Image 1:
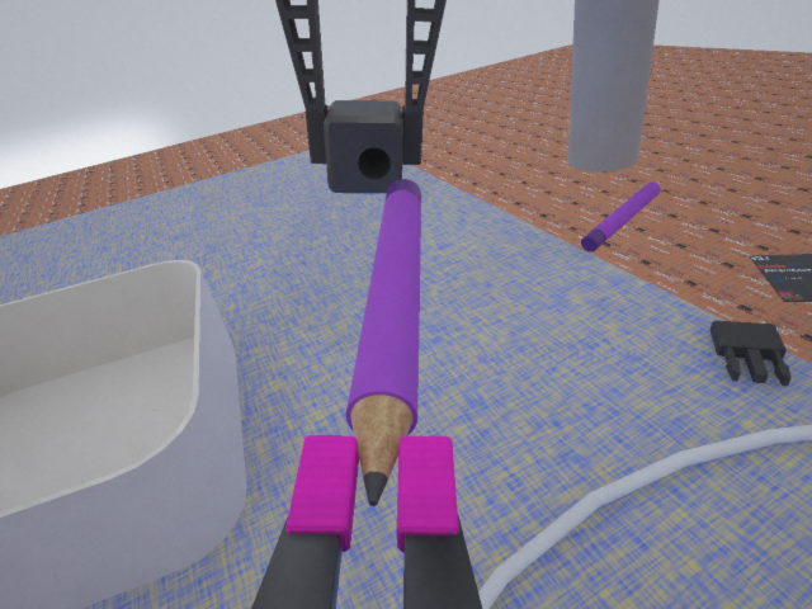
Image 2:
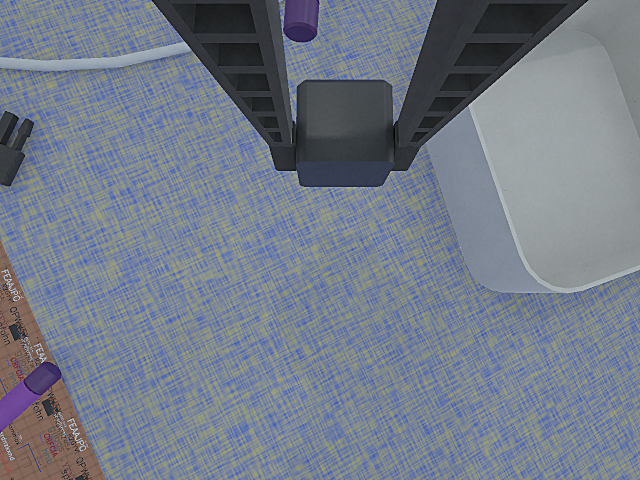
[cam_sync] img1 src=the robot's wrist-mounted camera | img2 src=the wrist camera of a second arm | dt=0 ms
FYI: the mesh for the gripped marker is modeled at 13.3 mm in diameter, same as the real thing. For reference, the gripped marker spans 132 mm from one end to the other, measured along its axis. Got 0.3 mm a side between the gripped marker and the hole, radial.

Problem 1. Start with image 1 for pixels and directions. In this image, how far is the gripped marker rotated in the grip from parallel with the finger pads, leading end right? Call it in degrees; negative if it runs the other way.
1
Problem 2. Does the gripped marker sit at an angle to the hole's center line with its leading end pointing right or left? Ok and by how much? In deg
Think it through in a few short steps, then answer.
Leading end at (404, 195)
50 mm back along its center line: (397, 256)
If it were straight, that would be at (409, 260)
The difference has a component of 11.1 px left
At about 3.38 px/mm, that's 11.1 / 3.38 = 3.3 mm
Its tail end leans asin(3.3 / 50) = 4° that way, so its leading end points right
Answer: Right, 4°
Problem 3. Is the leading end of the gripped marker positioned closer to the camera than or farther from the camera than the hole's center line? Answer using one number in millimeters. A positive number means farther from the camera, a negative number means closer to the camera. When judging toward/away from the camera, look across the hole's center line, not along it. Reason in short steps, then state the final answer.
Image 1: leading end at (404, 195), hole at (374, 163)
Image 2: leading end at (300, 34), hole at (330, 101)
Let g be the gap along the axis, d the offset away from image 1's camera, and s the offset to the right in image 1
s ≈ 11.8 mm
In image 1 it looks 10.4 mm out along the axis: 0.33 g + 0.94 d - 0.08 s = 10.4
In image 2 it looks 25.1 mm out along the axis: 0.91 g - 0.43 d + 0.02 s = 25.1
Solving: g = 28.3 mm, d = 2.1 mm
Answer: 2.1
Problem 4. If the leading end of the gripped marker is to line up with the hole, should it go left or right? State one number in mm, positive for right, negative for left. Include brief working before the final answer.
Leading end at (404, 195), hole at (374, 163)
Gap along the axis ≈ 28.5 mm
Pushed straight in, it lands at (402, 168)
Its miss has a component of 27.7 px right
Scale that way ≈ 2.35 px/mm
Offset = 27.7 / 2.35 = 11.8 mm
Answer: -11.8
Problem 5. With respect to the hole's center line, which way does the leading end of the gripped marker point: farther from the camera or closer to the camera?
Farther
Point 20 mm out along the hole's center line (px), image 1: (373, 181)
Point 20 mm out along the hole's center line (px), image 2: (330, 52)
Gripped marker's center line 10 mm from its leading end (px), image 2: (301, 10)
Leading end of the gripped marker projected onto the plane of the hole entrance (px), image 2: (299, 104)
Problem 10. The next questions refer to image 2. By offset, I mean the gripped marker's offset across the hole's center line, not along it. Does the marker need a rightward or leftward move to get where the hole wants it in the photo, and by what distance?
Rightward, 11.8 mm
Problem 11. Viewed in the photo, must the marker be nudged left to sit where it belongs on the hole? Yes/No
No
